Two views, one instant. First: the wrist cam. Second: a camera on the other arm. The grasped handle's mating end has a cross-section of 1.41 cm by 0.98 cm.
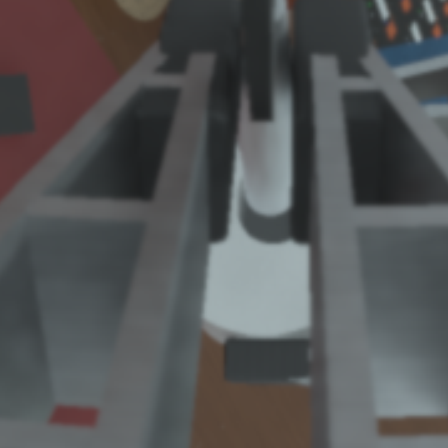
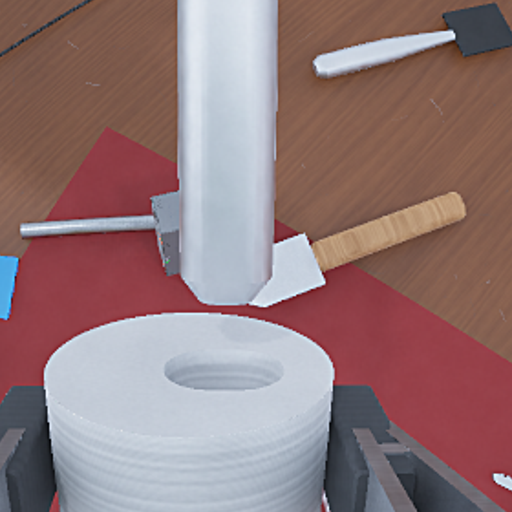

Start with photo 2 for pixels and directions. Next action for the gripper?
It's lined up and straight, so guide it straight in.
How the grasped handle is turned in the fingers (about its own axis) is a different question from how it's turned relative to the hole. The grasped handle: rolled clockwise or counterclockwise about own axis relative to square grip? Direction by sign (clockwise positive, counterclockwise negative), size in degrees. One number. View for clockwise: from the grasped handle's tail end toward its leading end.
0.0
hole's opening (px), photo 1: (273, 199)
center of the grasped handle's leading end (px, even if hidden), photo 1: (270, 185)
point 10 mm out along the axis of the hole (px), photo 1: (273, 188)
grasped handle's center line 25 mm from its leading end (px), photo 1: (269, 151)
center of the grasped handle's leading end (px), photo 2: (226, 298)
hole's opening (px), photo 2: (223, 368)
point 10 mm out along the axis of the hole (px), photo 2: (224, 310)
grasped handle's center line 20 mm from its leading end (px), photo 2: (227, 169)
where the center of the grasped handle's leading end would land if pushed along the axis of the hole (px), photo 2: (225, 367)
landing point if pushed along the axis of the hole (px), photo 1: (270, 198)
